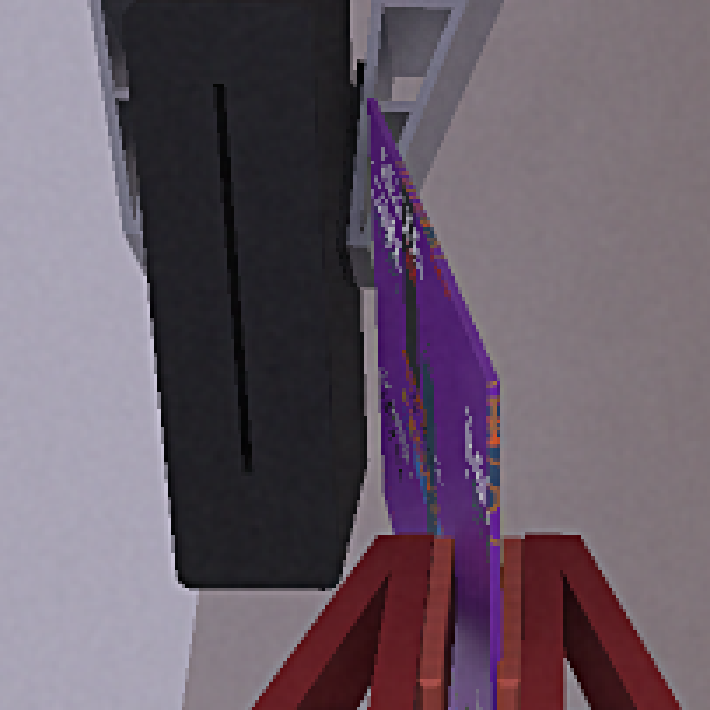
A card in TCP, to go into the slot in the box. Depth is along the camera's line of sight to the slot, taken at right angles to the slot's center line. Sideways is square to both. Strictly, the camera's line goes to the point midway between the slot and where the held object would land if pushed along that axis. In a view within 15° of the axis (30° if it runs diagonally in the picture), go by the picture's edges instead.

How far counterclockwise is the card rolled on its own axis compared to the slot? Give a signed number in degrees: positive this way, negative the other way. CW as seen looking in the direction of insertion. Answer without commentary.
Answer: 0
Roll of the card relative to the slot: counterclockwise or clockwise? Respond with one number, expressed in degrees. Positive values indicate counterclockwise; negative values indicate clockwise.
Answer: 0
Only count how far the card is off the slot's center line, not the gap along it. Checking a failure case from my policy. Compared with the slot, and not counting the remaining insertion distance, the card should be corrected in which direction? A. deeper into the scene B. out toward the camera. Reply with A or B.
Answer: A
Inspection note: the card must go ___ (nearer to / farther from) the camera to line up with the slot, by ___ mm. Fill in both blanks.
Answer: Farther from, 8.2 mm
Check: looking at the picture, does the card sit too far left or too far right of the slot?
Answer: Too far right
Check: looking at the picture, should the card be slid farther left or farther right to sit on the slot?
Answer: Farther left
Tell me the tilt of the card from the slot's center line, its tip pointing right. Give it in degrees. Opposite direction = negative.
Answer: -11
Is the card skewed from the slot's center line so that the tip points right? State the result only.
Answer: no
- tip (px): (379, 305)
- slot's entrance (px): (234, 289)
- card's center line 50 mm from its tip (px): (433, 485)
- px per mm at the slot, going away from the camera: 7.0
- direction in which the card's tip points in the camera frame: [-0.19, -0.41, 0.89]
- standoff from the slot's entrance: 7.0 mm
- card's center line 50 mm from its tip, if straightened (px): (331, 480)
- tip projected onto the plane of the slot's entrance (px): (384, 287)
